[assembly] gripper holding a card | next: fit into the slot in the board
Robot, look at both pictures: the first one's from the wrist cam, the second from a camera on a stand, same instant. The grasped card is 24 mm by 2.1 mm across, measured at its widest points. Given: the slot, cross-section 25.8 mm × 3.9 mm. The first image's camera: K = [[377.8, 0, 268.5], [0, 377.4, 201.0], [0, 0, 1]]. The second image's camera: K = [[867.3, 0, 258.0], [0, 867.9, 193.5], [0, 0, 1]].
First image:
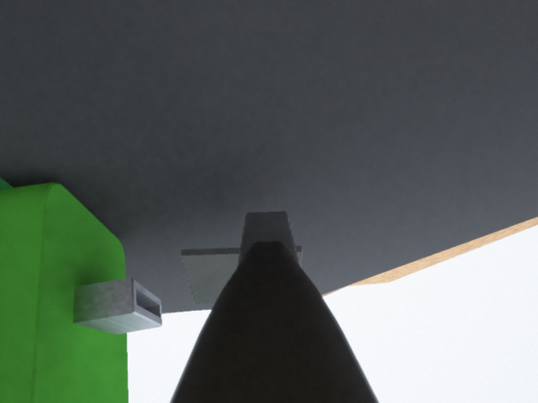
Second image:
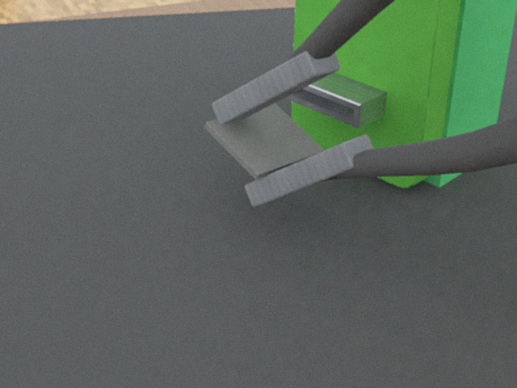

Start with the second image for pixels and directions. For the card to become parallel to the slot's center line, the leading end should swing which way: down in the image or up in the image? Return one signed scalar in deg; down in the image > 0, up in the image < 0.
-5
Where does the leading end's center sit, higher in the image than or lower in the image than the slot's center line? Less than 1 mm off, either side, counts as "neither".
Lower
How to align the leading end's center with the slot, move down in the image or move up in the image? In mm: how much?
Up, 4.4 mm
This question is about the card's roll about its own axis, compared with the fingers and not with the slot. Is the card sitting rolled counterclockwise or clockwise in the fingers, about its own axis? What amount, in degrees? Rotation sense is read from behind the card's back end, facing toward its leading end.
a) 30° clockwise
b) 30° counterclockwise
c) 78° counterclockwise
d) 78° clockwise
b
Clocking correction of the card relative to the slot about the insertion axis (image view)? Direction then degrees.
CCW 22 deg
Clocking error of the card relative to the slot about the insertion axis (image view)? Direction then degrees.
CW 22 deg
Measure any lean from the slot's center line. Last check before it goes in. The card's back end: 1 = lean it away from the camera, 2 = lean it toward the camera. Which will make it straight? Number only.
1
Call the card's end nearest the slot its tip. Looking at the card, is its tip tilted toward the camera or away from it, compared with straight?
away
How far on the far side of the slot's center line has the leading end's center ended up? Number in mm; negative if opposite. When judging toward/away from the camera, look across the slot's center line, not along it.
+3.5
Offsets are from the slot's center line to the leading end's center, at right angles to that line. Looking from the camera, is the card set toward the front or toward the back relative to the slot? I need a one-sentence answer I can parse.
It is set toward the back.
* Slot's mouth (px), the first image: (149, 304)
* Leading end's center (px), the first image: (188, 278)
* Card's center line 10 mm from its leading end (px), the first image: (223, 277)
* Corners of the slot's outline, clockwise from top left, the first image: (135, 288), (159, 305), (160, 318), (136, 304)
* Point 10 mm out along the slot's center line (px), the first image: (185, 298)
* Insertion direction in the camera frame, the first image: [-0.98, 0.14, -0.10]
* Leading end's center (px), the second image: (298, 128)
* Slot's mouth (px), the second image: (322, 102)
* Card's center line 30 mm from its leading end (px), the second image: (234, 149)
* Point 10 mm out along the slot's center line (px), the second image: (301, 111)
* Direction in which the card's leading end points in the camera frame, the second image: [0.66, -0.26, 0.71]
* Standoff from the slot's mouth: 11.2 mm
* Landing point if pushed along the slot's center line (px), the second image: (321, 117)
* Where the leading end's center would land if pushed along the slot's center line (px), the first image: (148, 285)
